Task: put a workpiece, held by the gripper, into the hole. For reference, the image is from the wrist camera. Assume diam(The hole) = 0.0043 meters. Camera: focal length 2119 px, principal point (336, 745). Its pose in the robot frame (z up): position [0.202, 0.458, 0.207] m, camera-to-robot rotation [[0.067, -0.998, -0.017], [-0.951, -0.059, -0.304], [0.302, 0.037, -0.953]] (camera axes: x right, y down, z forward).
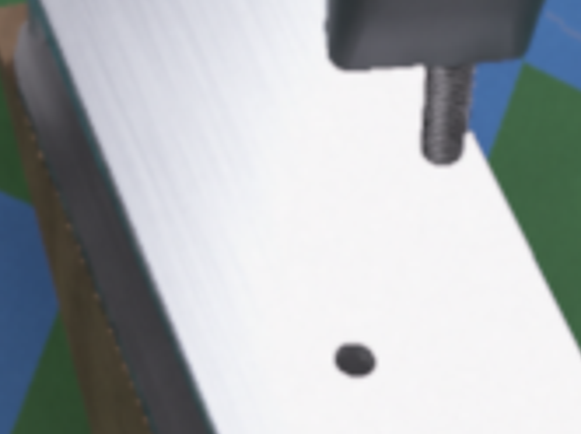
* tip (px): (442, 148)
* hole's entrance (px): (355, 360)
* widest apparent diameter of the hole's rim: 47 px
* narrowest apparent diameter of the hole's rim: 38 px
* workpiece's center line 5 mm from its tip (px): (445, 112)
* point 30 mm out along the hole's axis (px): (415, 136)
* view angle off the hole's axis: 37°
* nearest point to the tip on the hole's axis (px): (413, 143)
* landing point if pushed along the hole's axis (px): (379, 363)

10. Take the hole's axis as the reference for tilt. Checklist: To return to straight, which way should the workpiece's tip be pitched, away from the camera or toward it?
The tip should be pitched 11° toward the camera.

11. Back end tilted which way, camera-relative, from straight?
Toward the camera.

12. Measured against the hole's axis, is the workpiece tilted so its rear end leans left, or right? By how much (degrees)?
6° left

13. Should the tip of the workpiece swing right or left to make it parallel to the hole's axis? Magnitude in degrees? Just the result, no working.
6° left

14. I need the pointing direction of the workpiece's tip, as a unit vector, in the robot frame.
[-0.30, -0.31, -0.90]

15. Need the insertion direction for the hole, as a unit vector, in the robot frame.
[-0.45, -0.15, -0.88]
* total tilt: 13°
